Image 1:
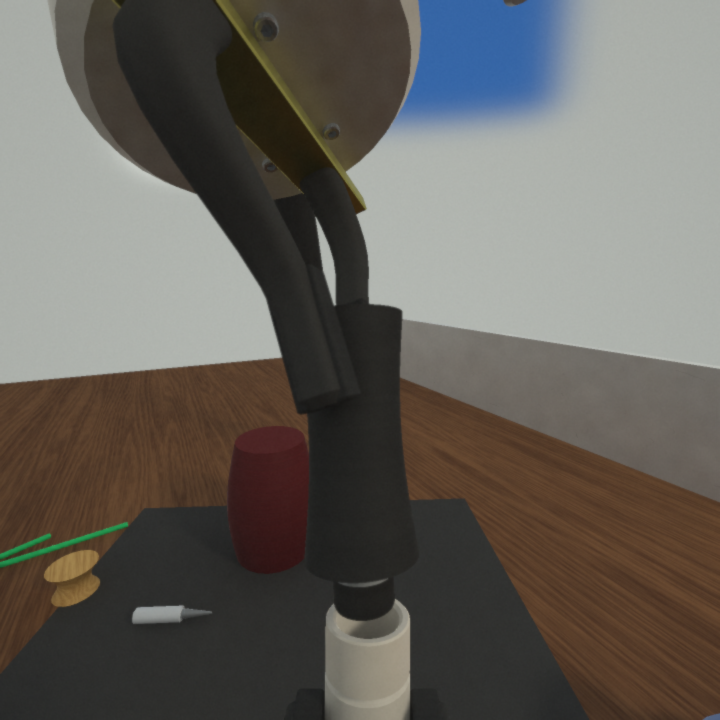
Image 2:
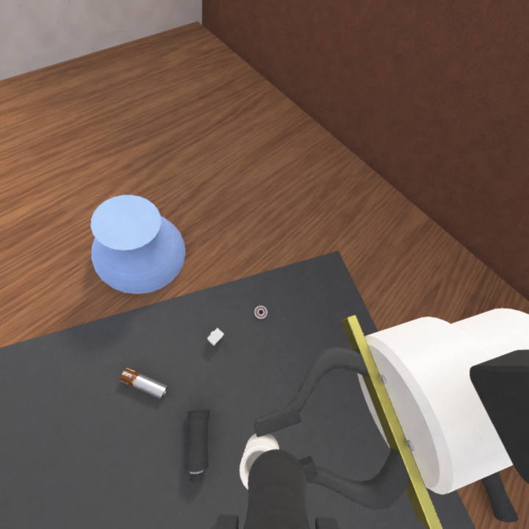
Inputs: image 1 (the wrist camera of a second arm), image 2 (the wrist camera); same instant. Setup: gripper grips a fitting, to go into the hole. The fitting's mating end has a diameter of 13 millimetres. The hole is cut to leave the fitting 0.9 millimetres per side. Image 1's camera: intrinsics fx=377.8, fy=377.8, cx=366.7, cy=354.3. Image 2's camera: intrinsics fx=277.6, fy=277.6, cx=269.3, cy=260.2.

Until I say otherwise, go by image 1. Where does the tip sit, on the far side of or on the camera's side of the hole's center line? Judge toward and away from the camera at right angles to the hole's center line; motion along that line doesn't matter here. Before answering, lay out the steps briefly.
Image 1: tip at [364, 603], hole at [367, 614]
Image 2: tip at [276, 471], hole at [259, 469]
Let g be the gap along the axis, d the offset away from image 1's camera, and s the offset to the right in image 1
s ≈ -0.7 mm
In image 1 it looks 2.0 mm out along the axis: 0.85 g + 0.52 d = 2.0
In image 2 it looks 7.7 mm across the axis (right is positive): -0.91 d - 0.42 s = 7.7
Solving: g = 7.3 mm, d = -8.1 mm
Answer: camera's side

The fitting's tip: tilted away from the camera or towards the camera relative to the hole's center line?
towards

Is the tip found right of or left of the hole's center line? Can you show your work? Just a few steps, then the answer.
Tip at [364, 603], hole at [367, 614]
Gap along the axis ≈ 7.4 mm
Pushed straight in, it lands at [364, 639]
Its miss has a component of 3.2 px left
Scale that way ≈ 4.49 px/mm
Offset = 3.2 / 4.49 = 0.7 mm
Answer: left

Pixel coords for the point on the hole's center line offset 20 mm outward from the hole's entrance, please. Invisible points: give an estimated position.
[368, 526]

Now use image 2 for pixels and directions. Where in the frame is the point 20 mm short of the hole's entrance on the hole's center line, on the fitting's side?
[257, 487]

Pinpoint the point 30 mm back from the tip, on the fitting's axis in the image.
[276, 511]

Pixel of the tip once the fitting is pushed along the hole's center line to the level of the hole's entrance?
[276, 465]

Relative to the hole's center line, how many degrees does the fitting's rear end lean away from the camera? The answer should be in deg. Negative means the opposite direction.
4

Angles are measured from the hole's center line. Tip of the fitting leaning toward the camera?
Yes
